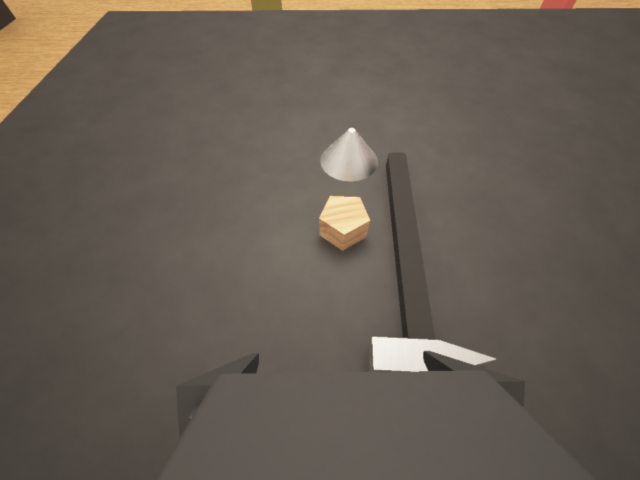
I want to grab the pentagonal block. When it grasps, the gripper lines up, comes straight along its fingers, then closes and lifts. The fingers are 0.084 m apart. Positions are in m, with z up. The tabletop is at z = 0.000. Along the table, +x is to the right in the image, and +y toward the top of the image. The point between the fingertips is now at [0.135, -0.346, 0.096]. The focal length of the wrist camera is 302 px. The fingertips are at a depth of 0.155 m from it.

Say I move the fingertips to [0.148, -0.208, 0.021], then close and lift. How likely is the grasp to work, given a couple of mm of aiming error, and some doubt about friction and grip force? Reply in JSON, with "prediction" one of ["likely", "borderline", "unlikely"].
{"prediction": "borderline"}

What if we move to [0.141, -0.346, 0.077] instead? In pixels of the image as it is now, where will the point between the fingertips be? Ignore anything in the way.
[349, 364]

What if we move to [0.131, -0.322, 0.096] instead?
[331, 311]

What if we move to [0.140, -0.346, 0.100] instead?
[351, 354]

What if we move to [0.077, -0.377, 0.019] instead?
[251, 431]
